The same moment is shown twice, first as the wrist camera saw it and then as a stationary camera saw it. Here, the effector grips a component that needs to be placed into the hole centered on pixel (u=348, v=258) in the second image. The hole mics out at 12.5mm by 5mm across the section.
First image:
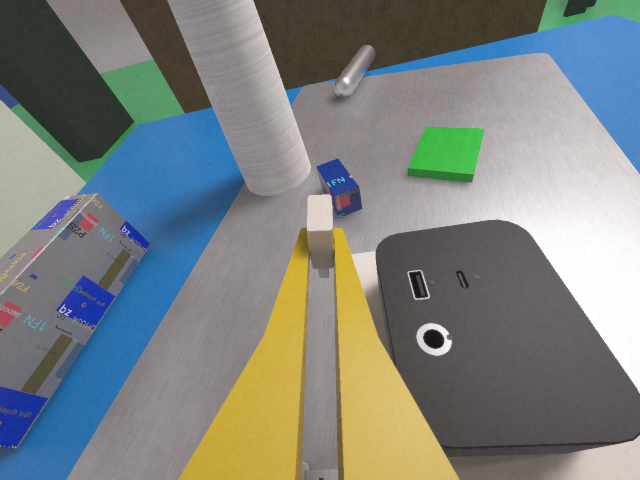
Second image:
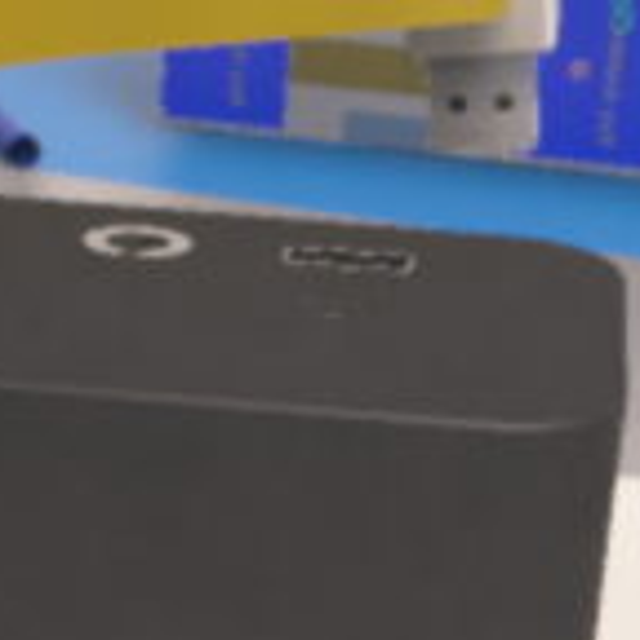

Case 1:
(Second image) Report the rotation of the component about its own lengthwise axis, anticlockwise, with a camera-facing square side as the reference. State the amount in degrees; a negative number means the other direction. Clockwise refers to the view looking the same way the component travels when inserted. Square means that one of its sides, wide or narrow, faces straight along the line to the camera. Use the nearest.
-4

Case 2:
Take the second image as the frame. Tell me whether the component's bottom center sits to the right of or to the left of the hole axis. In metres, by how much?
Right, 0.0136 m

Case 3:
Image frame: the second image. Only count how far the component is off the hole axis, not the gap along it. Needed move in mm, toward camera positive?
37.5 mm

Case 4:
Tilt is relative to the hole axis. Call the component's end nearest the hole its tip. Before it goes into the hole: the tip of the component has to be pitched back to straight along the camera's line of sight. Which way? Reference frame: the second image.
Toward the lens

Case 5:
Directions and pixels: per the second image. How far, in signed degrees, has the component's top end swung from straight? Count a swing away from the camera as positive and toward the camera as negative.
-9°
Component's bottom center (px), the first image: (323, 266)
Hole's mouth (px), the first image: (418, 284)
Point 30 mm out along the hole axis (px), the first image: (422, 235)
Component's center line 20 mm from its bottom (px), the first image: (321, 240)
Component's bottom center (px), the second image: (483, 144)
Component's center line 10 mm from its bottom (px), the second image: (481, 58)
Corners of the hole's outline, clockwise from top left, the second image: (291, 247), (409, 257), (406, 270), (287, 260)
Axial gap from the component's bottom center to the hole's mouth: 0.0039 m
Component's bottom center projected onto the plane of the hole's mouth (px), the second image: (480, 178)
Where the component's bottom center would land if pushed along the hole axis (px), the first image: (325, 271)
